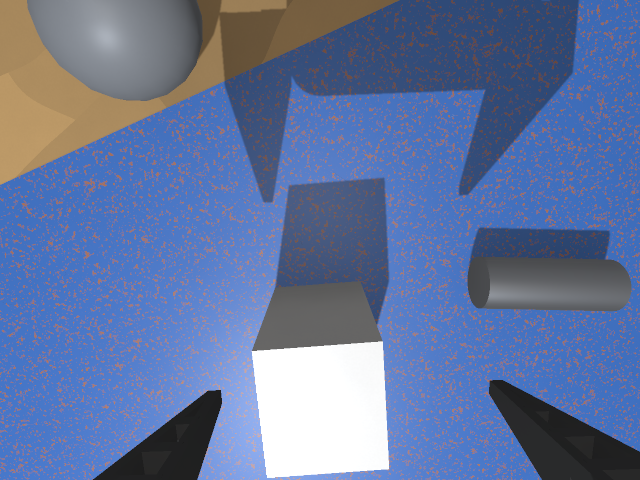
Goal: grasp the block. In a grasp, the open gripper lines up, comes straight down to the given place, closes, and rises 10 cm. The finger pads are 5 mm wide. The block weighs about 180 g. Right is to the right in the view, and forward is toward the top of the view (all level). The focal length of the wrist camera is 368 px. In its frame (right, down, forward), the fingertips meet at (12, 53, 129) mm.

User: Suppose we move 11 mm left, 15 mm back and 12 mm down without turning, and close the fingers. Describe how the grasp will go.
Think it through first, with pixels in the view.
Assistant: Open fingertips: (202, 413) and (443, 405)
Their height above the table: 72 mm
Way in: clear.
The fingers overlap it by 3 mm from their tips.
Width at the pads: 48 mm
Once gripped, the pads press on it head-on.
Weight: about 180 g
Center of mass: (321, 361), 2 mm horizontally from the middle of where it's gripped
The pads can hold that.
Answer: It's held firmly, and lifts cleanly.
